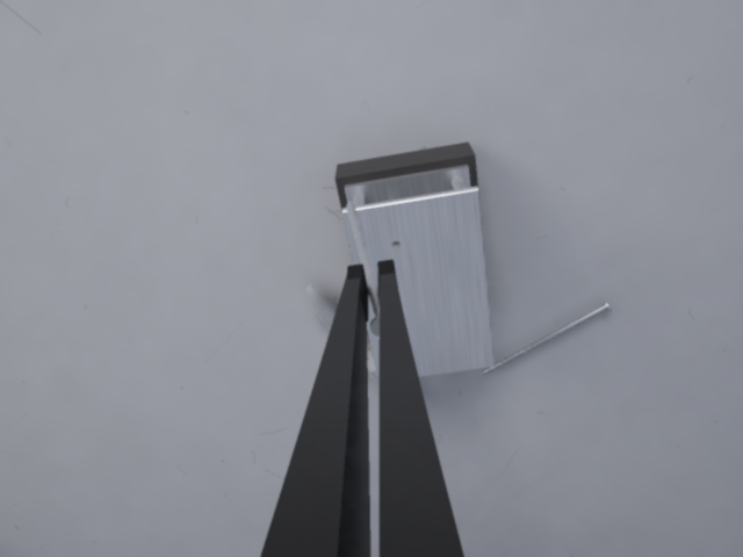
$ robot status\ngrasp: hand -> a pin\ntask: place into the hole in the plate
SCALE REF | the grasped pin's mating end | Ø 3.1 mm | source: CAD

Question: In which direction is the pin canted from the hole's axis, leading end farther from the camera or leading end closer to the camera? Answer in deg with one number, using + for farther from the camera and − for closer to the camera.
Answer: -4

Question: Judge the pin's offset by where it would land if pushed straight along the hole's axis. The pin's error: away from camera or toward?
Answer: Toward the camera.

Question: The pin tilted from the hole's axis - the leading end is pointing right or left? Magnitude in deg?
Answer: Left, 8 degrees

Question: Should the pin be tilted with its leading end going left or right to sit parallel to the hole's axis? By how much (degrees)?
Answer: Right, 8 degrees

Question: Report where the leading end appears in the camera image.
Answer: (349, 201)

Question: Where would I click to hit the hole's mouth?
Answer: (396, 245)

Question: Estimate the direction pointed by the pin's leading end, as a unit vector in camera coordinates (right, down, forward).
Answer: [-0.15, -0.54, 0.83]

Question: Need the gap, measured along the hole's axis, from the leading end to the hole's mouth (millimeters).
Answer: 9 mm

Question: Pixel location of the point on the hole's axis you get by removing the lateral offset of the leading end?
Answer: (397, 255)
